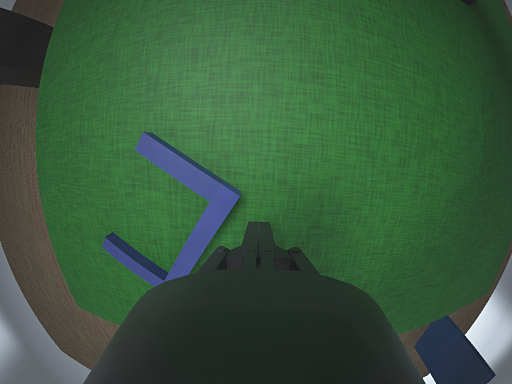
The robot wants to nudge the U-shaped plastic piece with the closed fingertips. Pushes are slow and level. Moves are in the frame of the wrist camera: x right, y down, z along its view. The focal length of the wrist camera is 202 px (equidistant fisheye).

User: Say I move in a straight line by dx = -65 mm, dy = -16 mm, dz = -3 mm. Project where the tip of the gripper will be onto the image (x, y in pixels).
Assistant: (176, 209)

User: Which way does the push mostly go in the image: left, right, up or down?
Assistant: left

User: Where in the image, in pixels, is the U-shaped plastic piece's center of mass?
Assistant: (170, 233)

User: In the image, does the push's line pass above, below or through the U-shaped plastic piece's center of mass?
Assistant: Above it

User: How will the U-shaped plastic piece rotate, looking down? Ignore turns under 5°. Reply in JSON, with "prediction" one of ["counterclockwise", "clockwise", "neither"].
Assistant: {"prediction": "counterclockwise"}
